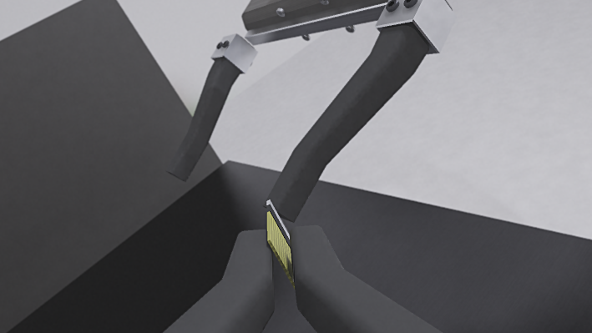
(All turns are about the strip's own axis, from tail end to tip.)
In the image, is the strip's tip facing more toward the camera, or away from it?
Away

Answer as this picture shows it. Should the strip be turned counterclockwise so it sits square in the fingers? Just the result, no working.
No
